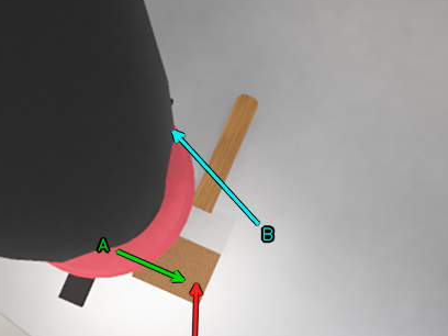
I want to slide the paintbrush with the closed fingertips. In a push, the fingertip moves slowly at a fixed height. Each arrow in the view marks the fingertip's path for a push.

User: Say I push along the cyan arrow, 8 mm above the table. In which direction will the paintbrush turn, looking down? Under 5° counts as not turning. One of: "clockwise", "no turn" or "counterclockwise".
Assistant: counterclockwise
